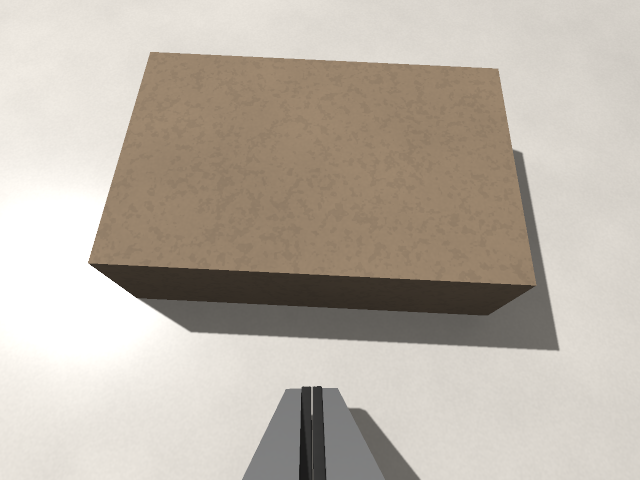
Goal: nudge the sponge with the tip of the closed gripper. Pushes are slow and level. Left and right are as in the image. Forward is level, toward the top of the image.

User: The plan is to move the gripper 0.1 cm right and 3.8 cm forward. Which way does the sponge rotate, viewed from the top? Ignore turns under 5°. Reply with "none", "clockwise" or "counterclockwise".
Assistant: none

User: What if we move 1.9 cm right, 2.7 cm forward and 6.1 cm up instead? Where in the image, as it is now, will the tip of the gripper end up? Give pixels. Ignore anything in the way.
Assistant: (472, 128)

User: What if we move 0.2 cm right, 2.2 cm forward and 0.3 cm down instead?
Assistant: (321, 309)
